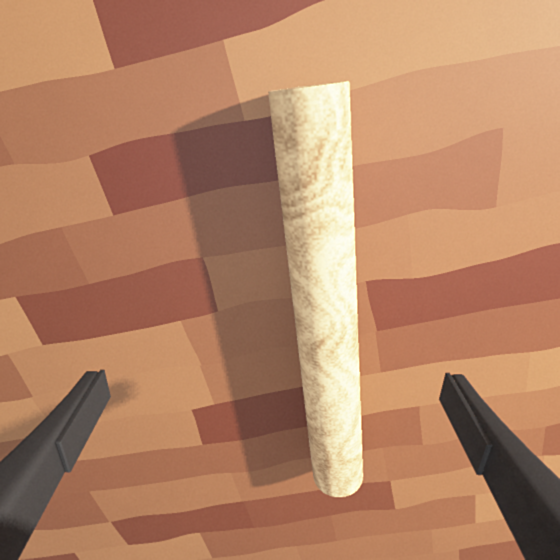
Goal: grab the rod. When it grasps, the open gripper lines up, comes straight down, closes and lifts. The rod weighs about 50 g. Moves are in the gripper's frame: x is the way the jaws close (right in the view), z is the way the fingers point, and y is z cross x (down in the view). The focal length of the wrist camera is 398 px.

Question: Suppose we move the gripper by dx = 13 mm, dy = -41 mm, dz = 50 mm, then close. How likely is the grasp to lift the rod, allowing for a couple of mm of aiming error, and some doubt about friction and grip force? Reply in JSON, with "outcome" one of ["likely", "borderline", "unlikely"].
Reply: {"outcome": "borderline"}
